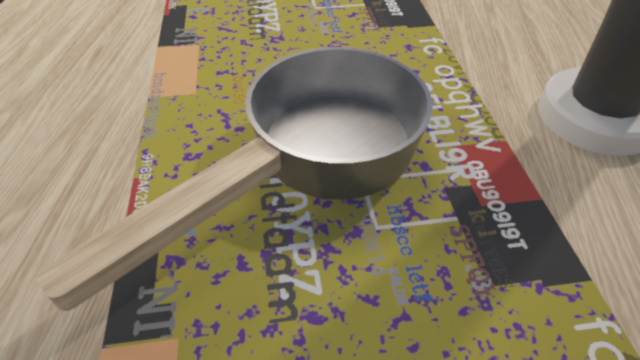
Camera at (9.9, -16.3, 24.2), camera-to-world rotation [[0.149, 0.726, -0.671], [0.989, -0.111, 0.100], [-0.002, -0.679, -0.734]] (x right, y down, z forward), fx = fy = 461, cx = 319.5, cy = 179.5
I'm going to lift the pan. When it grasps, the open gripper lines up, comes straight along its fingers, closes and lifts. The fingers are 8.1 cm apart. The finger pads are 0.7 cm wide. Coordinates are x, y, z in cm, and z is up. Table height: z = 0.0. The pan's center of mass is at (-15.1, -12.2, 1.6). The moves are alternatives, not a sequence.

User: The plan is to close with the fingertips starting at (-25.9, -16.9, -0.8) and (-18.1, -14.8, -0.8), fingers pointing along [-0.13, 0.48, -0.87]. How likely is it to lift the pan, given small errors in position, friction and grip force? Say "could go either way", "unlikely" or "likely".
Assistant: unlikely

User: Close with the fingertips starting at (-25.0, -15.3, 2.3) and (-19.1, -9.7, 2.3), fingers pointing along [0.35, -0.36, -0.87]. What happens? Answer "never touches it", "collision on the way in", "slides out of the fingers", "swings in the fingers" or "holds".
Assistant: swings in the fingers
